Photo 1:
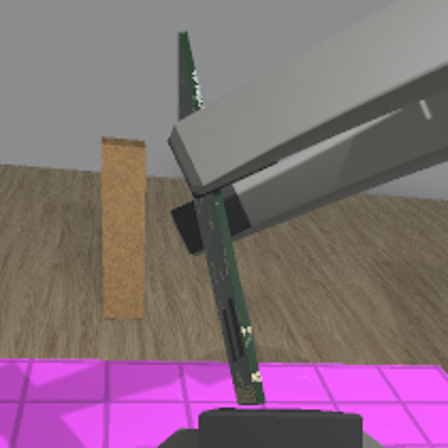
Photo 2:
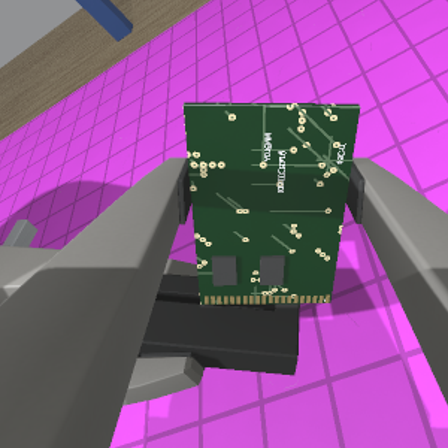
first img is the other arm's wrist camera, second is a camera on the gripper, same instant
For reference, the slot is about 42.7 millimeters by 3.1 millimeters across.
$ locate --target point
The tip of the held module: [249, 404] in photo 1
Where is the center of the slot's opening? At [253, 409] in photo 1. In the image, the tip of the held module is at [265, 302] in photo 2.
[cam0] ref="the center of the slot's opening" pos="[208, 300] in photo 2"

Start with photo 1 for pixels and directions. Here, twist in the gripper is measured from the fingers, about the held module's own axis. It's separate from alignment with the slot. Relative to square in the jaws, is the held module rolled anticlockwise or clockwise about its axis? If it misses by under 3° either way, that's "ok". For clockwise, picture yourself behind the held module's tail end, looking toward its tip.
ok
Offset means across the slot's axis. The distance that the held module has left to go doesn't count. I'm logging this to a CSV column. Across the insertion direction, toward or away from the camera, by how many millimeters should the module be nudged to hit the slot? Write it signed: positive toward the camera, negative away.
18
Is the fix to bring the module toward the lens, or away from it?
Toward the lens, 18 mm.
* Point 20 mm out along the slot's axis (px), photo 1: [255, 305]
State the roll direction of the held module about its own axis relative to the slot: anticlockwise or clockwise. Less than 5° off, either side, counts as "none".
Anticlockwise
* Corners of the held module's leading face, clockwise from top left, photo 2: [201, 300], [329, 299], [330, 303], [201, 304]
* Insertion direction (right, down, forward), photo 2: [-0.02, 0.71, 0.71]
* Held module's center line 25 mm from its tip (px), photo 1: [226, 293]
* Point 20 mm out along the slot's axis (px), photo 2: [203, 268]
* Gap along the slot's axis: 1 mm
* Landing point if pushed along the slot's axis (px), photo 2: [265, 303]
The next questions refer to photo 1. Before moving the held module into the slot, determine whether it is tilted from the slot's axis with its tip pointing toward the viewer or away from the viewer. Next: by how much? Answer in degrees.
1° away
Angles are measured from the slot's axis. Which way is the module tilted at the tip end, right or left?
Right
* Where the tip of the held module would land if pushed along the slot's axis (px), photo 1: [249, 408]
